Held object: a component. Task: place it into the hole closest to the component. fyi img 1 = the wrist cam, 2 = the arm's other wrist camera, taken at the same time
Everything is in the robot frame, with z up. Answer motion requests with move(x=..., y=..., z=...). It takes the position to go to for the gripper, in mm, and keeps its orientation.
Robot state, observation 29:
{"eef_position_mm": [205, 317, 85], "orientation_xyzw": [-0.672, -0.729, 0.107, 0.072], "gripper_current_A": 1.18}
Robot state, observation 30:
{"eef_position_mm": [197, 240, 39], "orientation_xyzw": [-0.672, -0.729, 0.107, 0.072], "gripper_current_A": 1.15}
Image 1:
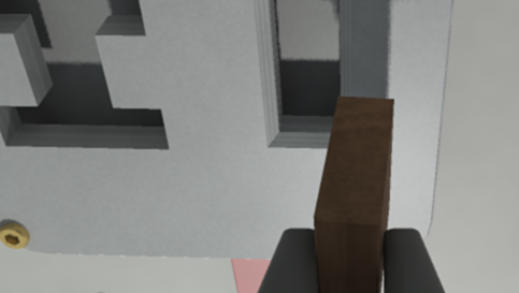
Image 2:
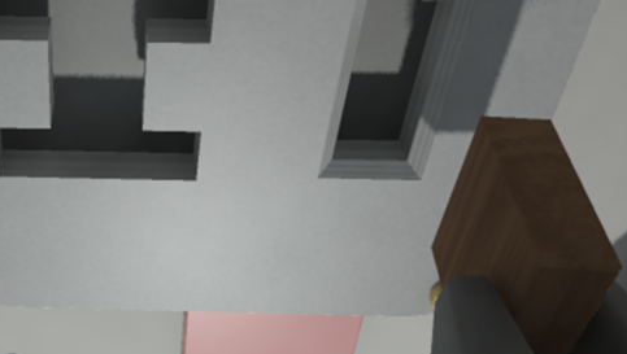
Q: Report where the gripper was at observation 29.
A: [205, 317, 85]

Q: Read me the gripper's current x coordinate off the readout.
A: 197
